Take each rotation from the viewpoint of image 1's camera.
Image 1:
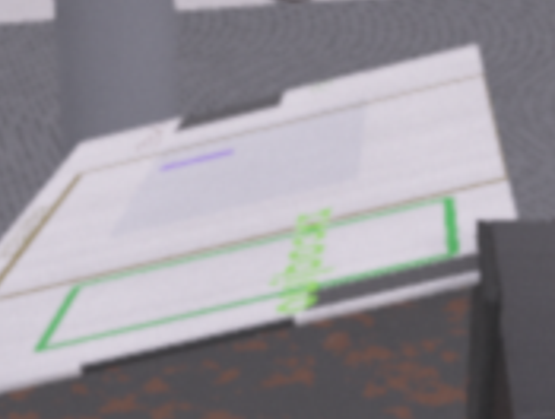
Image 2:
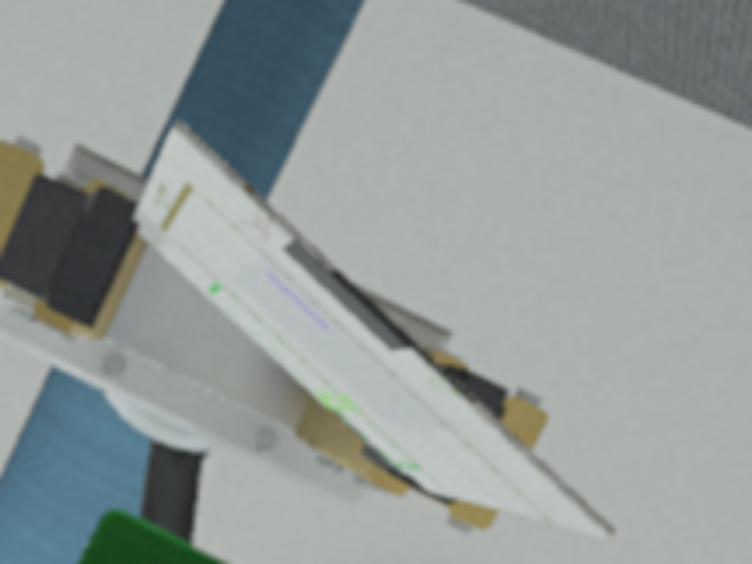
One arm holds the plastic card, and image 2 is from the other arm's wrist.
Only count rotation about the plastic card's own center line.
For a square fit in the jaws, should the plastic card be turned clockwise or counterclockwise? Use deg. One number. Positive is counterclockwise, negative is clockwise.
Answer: -16
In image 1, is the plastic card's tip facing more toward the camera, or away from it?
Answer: away
